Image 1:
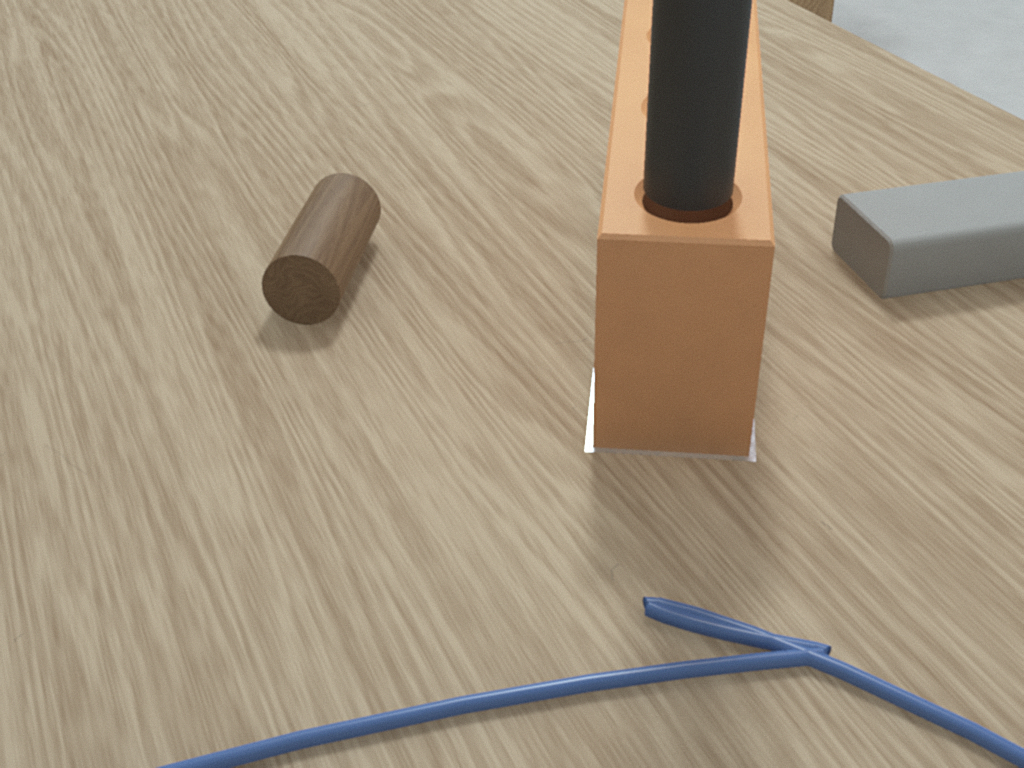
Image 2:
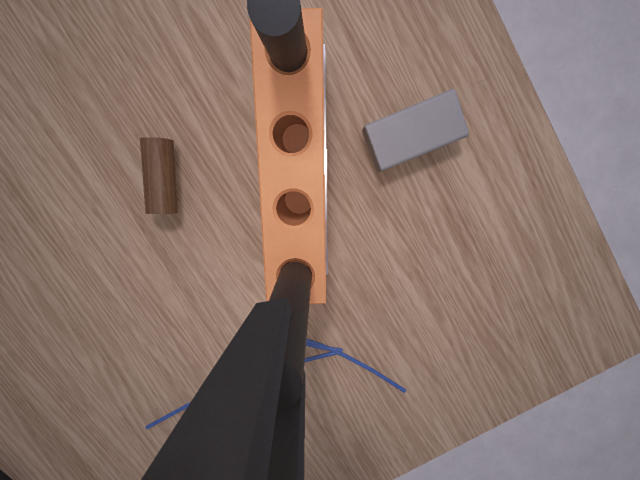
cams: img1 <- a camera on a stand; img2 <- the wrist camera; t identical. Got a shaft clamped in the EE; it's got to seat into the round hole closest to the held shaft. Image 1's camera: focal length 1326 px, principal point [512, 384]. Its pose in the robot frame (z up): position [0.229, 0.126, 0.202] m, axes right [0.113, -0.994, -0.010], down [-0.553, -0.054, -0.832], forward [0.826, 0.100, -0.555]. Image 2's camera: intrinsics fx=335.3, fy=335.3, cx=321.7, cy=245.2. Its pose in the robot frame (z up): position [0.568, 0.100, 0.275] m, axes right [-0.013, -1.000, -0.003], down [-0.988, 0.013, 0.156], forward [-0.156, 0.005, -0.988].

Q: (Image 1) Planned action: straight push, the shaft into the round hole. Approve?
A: Yes. It's lined up and straight, so push it straight in.
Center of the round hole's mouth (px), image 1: [688, 194]
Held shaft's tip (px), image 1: [688, 187]
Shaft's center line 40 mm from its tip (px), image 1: [700, 24]
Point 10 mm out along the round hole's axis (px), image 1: [690, 157]
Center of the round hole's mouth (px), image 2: [295, 277]
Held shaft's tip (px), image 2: [295, 277]
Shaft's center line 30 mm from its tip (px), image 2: [291, 296]
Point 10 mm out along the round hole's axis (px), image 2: [294, 282]
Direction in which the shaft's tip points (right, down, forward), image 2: [0.00, -0.24, 0.97]
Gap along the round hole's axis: 1.9 mm
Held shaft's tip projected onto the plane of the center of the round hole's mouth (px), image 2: [295, 276]
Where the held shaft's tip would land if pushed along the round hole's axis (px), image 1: [687, 194]
